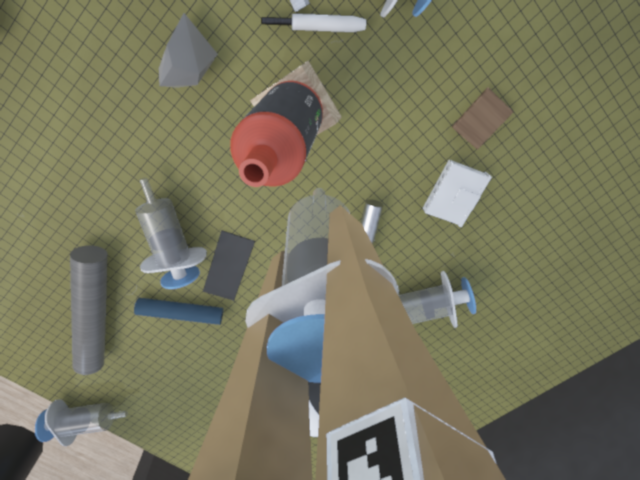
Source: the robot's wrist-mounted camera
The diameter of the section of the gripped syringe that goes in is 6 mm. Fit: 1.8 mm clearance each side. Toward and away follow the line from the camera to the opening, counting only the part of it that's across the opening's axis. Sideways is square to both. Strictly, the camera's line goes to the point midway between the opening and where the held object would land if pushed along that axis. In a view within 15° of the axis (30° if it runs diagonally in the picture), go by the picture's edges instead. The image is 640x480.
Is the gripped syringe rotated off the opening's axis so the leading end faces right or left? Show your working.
Leading end at (319, 192)
50 mm back along its center line: (319, 277)
If it were straight, that would be at (296, 266)
The difference has a component of 26.8 px right
At about 3.09 px/mm, that's 26.8 / 3.09 = 8.7 mm
Its rear end leans asin(8.7 / 50) = 10° that way, so its leading end points left
Final answer: left

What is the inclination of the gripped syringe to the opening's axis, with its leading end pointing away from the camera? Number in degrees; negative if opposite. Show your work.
Leading end at (319, 192)
50 mm back along its center line: (319, 277)
If it were straight, that would be at (296, 266)
The difference has a component of 2.2 px away from the camera
At about 2.44 px/mm, that's 2.2 / 2.44 = 0.9 mm
Its rear end leans asin(0.9 / 50) = 1° that way, so its leading end points toward the camera
Final answer: -1

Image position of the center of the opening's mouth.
(253, 173)

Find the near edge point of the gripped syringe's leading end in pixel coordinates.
(321, 188)

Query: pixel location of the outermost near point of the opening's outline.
(257, 164)

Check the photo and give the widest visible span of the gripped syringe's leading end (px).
11 px

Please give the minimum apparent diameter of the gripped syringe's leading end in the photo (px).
10 px

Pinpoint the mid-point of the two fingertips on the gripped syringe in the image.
(316, 239)

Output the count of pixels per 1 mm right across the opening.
2.2

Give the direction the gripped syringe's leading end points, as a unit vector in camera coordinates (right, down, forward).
[-0.01, -0.64, 0.77]

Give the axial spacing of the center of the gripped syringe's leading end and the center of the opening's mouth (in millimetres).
13.8 mm

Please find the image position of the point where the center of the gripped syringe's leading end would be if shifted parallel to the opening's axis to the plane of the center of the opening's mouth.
(323, 178)
